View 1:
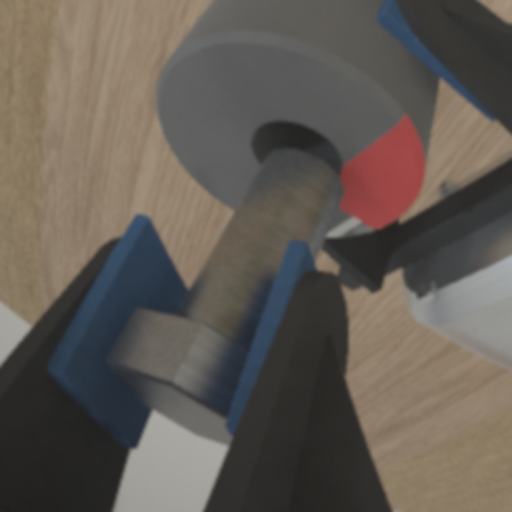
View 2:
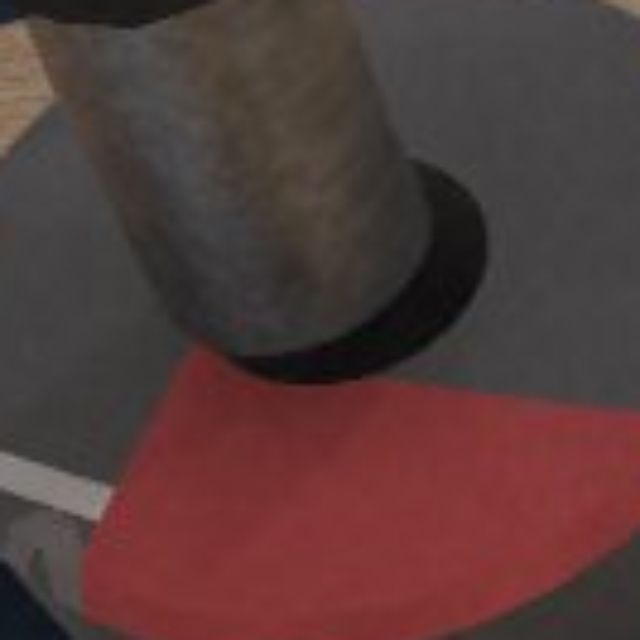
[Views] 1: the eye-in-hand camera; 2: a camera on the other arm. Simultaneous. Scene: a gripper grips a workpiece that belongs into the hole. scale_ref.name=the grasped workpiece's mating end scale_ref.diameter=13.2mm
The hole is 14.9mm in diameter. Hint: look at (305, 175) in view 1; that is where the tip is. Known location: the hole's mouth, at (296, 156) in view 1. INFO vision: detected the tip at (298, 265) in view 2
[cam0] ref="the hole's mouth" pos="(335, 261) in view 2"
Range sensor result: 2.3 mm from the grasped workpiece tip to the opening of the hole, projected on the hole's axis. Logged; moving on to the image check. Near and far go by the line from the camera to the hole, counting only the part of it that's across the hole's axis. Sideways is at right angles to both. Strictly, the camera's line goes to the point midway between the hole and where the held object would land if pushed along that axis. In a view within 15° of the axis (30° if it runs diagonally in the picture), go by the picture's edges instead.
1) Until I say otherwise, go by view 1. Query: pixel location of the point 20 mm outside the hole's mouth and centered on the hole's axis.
(258, 258)
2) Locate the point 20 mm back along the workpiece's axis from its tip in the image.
(253, 277)
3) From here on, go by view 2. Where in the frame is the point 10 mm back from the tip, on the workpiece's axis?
(214, 76)
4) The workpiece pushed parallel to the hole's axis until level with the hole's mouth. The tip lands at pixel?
(316, 301)
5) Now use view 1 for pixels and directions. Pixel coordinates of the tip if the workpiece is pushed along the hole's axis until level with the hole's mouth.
(309, 165)
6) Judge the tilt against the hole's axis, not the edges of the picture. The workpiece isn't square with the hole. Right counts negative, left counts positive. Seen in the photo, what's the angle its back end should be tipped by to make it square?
-6.2°
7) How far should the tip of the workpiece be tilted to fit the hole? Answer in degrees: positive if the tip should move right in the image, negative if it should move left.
-6.2°
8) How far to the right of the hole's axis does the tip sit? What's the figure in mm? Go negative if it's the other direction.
2.4
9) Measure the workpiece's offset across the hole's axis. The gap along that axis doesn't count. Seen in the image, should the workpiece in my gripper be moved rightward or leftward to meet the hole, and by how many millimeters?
Leftward, 2.4 mm
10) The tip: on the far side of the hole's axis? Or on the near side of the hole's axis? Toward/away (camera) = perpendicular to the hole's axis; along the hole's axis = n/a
far side
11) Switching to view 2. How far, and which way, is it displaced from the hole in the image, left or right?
1.7 mm left
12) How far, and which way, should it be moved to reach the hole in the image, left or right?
1.7 mm right
